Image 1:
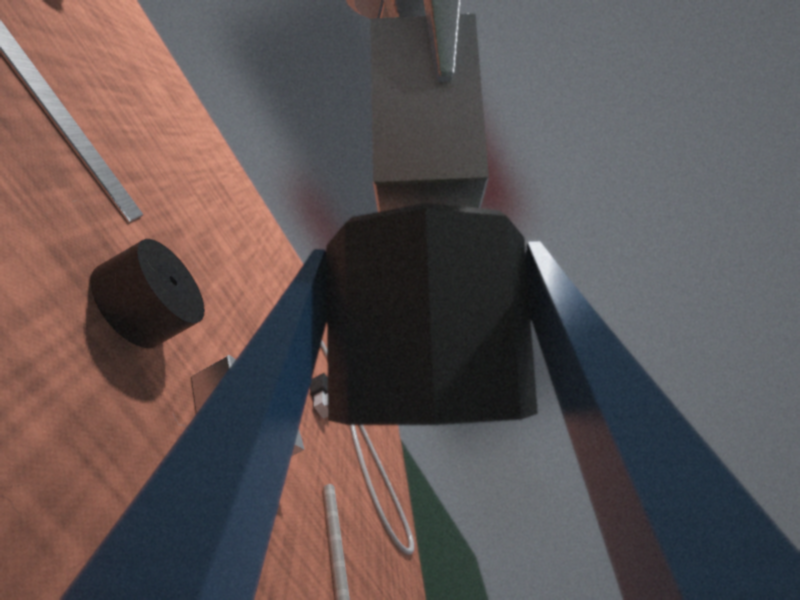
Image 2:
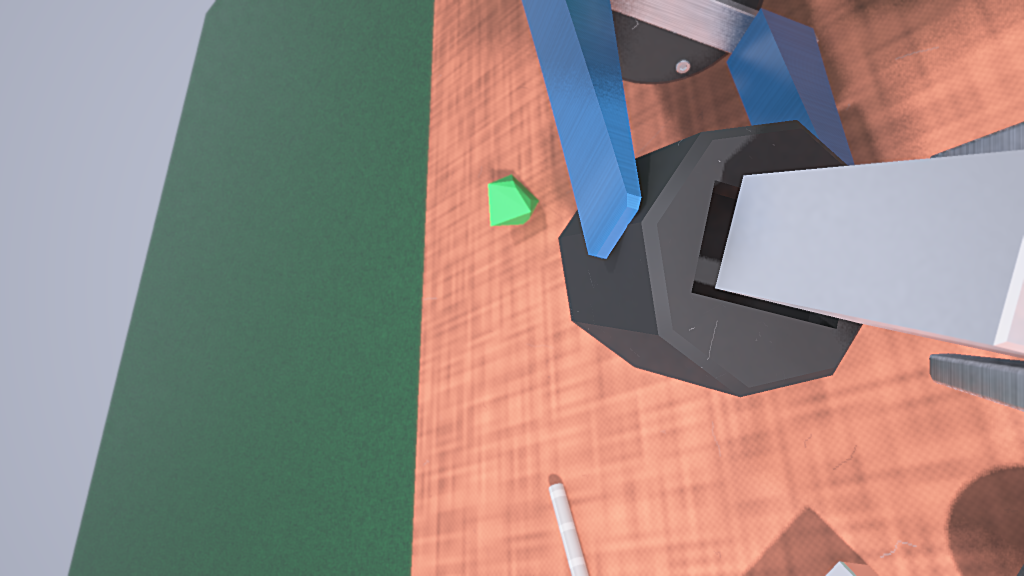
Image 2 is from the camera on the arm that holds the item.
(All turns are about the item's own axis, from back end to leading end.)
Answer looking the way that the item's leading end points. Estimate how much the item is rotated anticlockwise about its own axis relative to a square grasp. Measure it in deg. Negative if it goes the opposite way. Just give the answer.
-14
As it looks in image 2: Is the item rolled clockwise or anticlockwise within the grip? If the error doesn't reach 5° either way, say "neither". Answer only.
clockwise
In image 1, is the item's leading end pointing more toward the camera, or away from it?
toward
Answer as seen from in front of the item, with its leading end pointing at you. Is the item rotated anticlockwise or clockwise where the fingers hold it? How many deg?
14° anticlockwise
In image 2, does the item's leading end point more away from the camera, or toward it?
away
